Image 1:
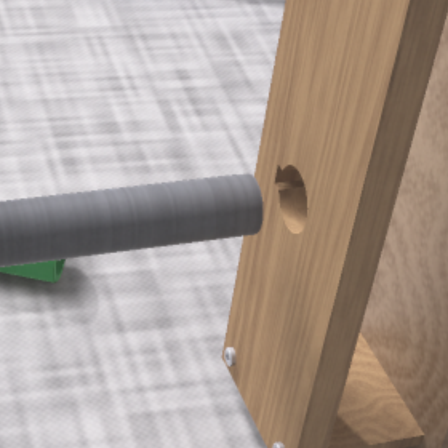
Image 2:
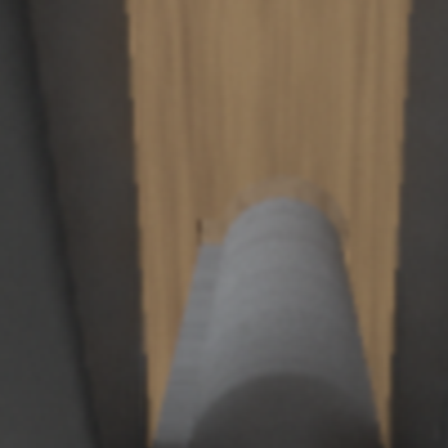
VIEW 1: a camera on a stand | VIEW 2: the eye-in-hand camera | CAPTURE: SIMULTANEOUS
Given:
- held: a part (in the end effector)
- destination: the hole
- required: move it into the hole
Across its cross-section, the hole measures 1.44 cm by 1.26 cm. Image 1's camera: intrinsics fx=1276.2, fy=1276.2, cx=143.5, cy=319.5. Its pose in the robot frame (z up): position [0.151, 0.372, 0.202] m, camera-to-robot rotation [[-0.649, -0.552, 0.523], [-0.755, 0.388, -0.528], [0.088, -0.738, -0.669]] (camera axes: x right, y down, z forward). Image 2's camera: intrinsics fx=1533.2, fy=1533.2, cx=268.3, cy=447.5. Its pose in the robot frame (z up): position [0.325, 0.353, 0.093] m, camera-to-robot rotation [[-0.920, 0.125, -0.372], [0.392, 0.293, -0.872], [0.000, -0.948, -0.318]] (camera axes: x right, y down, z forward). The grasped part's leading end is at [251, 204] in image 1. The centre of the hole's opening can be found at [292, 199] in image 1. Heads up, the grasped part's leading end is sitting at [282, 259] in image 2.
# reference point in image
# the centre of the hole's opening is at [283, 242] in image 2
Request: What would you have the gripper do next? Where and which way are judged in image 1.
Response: It's lined up and straight, so push it straight in.
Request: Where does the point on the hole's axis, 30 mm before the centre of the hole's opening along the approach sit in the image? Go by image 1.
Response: [136, 219]
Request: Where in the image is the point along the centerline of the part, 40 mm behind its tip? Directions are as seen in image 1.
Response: [35, 230]
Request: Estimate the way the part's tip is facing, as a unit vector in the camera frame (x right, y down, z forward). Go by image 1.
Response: [0.95, -0.14, 0.28]
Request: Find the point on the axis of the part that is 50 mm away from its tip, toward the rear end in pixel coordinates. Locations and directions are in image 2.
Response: [285, 428]
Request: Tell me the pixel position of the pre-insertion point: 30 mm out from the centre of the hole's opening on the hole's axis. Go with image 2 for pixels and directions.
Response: [286, 316]
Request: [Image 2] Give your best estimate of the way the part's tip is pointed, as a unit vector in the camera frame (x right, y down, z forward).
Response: [0.01, -0.32, 0.95]
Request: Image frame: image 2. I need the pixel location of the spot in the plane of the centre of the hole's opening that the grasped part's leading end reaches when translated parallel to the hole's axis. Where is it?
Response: [281, 242]
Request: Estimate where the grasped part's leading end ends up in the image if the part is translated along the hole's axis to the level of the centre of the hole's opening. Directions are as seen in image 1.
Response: [292, 199]
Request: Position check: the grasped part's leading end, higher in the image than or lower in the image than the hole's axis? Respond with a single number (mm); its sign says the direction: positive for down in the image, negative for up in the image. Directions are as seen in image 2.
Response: 0.0
